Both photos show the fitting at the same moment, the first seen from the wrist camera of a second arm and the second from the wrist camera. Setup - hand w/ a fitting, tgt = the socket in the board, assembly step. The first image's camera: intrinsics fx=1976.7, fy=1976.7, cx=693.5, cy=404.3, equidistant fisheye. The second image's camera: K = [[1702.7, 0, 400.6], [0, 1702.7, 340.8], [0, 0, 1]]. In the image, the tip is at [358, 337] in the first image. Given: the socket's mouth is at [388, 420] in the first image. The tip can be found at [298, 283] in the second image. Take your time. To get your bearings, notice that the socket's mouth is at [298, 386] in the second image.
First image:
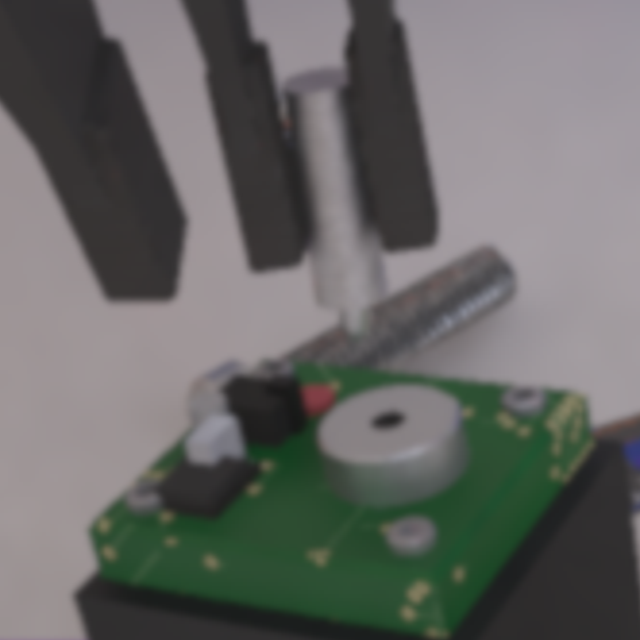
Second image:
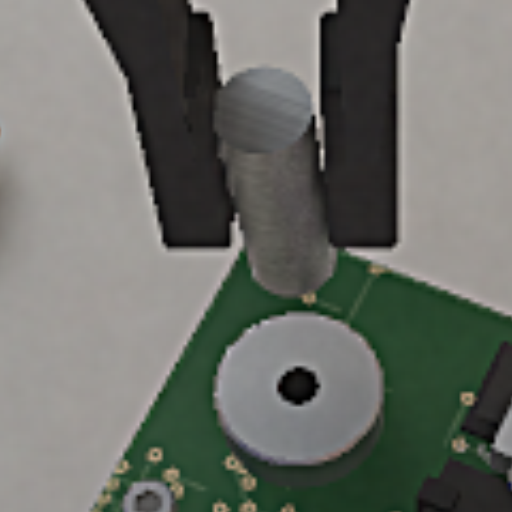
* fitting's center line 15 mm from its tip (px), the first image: [338, 207]
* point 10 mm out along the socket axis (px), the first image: [373, 341]
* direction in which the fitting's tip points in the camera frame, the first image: [0.07, 0.88, 0.47]
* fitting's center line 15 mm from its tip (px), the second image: [281, 201]
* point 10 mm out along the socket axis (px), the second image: [290, 339]
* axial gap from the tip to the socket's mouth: 13 mm
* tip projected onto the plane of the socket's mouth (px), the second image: [307, 346]
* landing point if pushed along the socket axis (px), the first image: [379, 440]

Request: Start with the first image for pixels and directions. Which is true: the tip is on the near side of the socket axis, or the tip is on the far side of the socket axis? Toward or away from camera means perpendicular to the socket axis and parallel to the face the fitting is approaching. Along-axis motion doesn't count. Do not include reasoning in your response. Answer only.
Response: near side

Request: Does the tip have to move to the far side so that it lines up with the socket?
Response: yes

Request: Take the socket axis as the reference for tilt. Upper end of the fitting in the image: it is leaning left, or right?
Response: right

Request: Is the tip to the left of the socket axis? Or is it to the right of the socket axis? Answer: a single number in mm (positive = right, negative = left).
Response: -1

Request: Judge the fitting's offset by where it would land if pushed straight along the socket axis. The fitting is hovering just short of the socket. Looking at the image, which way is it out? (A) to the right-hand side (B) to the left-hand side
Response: B
